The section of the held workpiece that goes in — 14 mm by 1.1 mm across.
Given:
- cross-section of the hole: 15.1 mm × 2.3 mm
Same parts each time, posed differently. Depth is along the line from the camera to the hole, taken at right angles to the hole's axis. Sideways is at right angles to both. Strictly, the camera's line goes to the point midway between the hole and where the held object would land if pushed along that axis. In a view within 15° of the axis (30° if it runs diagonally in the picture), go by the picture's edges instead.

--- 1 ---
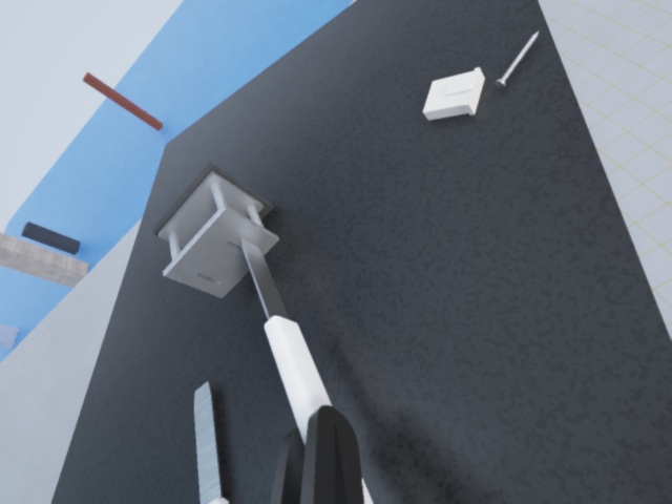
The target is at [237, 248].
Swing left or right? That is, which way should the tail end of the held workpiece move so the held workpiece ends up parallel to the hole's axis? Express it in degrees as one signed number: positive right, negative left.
0
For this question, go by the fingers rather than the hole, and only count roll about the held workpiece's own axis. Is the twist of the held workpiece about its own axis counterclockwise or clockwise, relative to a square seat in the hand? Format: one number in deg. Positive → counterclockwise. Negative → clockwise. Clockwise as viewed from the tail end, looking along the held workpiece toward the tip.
0
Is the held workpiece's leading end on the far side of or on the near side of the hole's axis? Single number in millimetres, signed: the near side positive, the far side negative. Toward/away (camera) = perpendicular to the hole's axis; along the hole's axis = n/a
1.8

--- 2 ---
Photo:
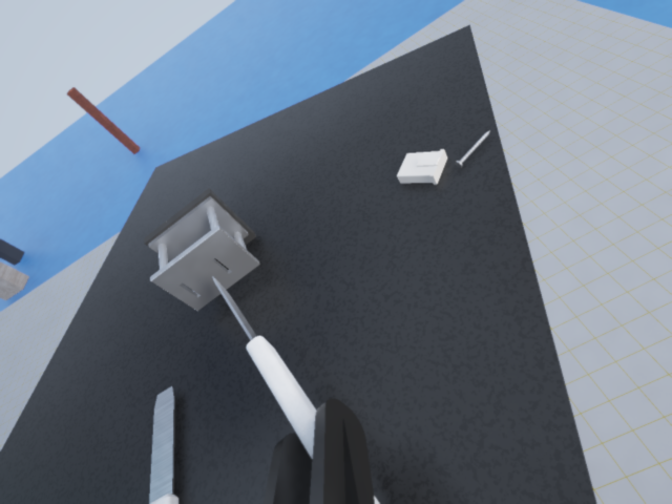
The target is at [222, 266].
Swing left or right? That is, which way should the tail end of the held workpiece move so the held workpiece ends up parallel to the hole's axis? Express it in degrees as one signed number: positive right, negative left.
-11
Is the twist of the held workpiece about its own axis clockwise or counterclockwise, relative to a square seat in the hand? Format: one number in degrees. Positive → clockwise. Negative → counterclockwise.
20
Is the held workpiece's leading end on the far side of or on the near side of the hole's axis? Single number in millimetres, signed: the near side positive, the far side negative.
6.0

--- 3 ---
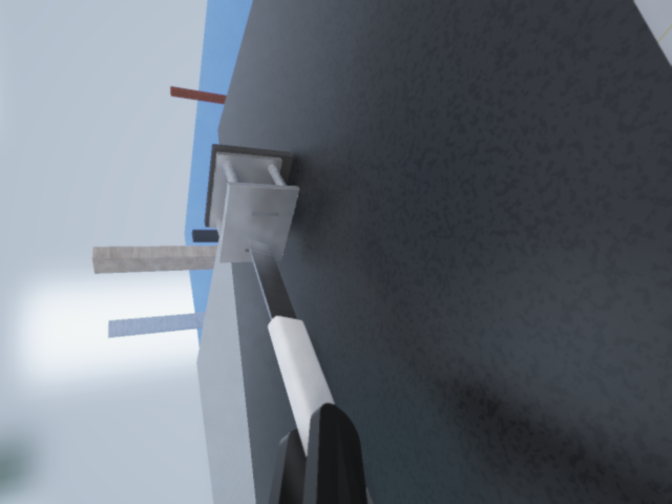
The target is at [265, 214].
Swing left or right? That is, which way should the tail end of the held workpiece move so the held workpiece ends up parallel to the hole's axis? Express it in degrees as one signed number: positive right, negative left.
2
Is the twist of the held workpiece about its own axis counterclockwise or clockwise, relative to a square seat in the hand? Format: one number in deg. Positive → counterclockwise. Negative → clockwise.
13
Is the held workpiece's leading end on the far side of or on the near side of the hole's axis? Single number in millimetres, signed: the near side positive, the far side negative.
-8.8

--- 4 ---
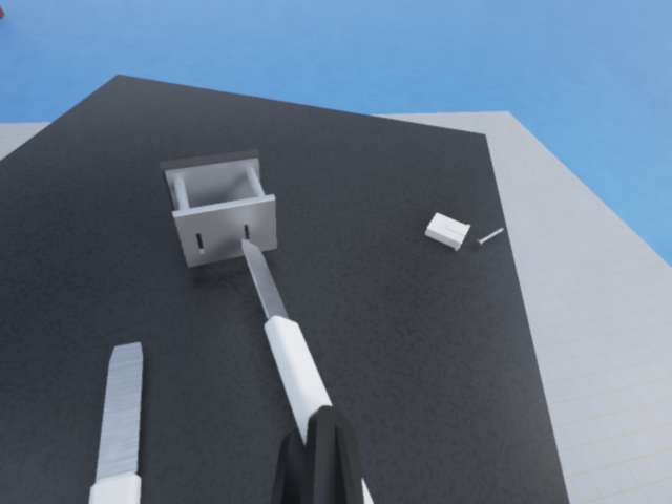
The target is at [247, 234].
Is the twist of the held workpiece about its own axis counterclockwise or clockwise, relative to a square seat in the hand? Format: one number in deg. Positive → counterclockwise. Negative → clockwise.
0
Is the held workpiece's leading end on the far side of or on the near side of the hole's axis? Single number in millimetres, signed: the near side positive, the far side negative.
-0.1

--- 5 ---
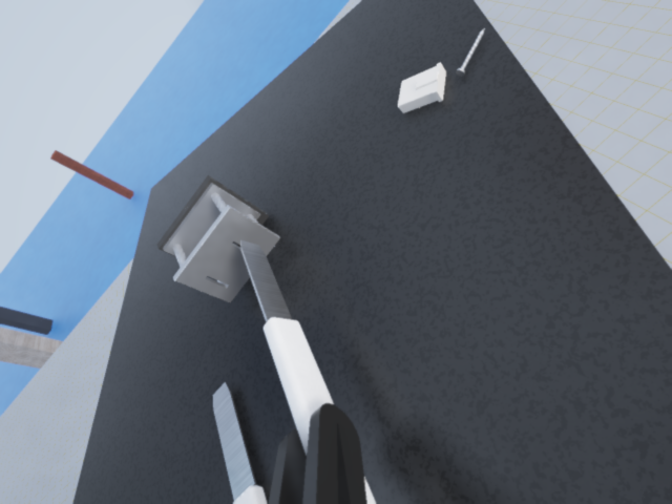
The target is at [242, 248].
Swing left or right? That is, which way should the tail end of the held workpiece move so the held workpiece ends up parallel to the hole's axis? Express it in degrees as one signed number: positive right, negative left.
9
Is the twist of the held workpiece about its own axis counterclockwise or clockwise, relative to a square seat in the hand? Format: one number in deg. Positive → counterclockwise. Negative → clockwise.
13
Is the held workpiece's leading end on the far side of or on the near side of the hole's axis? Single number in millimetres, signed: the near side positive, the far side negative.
7.8

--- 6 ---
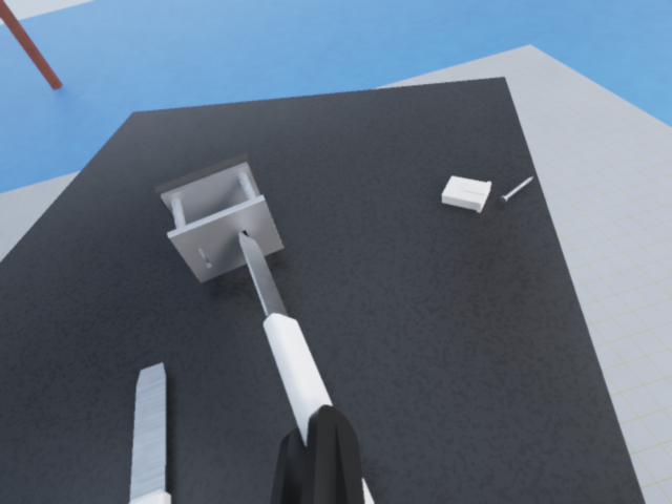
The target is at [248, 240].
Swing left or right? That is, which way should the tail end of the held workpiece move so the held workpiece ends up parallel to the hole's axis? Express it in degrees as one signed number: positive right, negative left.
0
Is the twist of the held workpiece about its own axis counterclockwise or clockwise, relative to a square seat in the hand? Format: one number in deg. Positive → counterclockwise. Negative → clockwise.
0
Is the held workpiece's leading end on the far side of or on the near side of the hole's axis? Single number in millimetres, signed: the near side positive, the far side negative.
4.8

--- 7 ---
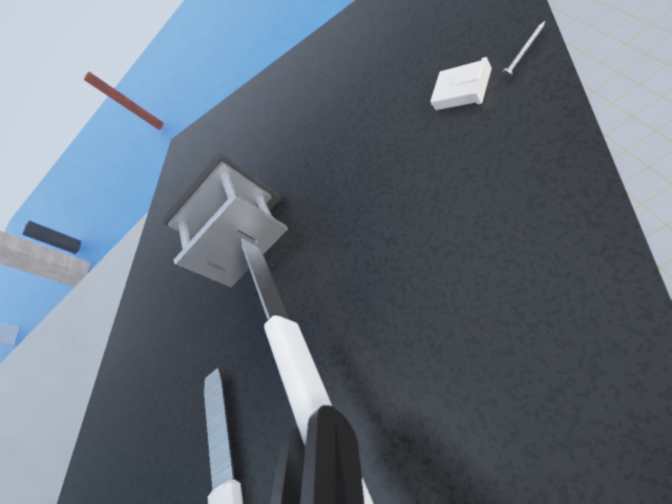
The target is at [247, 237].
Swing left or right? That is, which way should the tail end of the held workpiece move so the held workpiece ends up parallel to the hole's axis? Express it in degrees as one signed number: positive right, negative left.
0
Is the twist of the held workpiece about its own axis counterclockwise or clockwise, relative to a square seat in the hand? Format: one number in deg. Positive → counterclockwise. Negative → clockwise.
0
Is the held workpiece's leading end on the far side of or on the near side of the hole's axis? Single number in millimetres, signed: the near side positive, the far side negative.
0.0

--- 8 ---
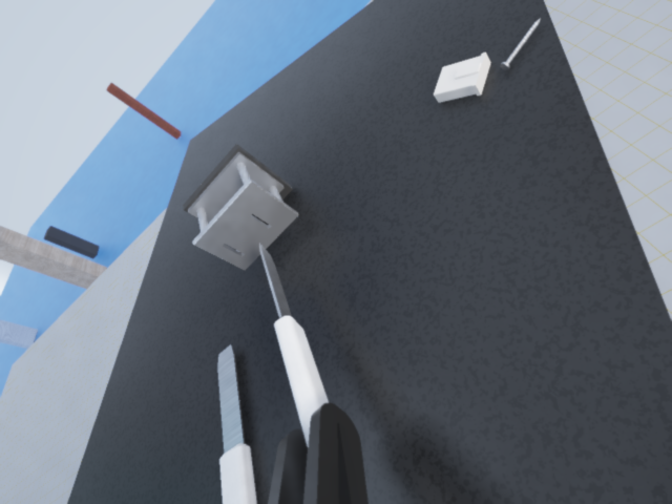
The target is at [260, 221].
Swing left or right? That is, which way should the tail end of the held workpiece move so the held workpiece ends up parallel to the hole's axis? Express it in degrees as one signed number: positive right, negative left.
2
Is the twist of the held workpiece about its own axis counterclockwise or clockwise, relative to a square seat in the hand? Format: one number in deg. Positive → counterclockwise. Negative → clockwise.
-17
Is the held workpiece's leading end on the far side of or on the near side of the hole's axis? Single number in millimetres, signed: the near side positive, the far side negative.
-4.3
